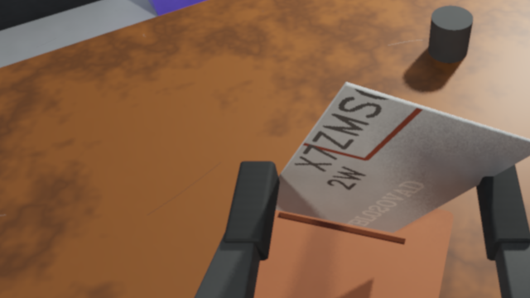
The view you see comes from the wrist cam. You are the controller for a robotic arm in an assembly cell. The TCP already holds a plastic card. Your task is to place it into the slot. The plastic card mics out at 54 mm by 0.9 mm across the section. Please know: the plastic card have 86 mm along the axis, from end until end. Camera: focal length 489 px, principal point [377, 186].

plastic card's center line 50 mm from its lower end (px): [386, 172]
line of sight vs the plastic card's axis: 26°
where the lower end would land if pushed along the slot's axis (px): [333, 246]
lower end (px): [329, 219]
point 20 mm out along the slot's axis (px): [337, 200]
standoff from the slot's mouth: 20.5 mm
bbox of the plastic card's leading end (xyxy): [261, 205, 389, 232]

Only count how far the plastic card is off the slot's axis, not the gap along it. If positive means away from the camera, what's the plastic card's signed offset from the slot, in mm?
-8.7 mm

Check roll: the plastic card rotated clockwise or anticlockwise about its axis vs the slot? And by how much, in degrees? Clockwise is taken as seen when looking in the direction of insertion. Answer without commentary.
anticlockwise, 14°

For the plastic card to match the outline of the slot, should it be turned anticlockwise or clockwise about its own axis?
clockwise
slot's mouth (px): [340, 227]

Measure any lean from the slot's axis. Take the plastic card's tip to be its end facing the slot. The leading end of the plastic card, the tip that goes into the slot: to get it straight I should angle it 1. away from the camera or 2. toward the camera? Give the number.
2

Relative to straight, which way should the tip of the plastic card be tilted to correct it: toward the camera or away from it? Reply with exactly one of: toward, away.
toward
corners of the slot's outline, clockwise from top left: [279, 211], [405, 238], [404, 244], [276, 217]
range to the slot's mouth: 20.9 cm

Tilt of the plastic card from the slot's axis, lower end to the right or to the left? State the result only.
left

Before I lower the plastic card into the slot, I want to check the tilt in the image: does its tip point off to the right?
No
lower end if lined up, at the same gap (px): [337, 199]
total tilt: 29°
